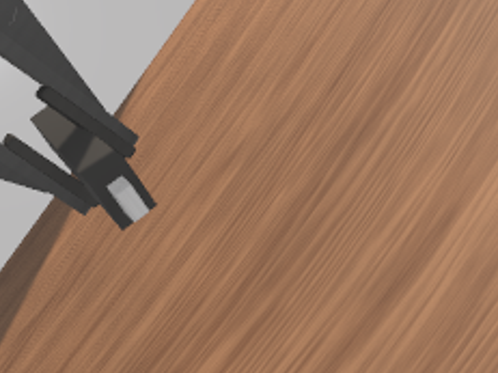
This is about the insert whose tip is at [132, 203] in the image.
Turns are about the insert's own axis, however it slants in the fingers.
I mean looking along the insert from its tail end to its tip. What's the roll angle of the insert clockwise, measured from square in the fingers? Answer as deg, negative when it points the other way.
-18.5
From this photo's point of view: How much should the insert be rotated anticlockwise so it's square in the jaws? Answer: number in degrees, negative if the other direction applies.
18.5
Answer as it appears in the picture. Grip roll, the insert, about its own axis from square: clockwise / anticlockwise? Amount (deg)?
18.5° clockwise
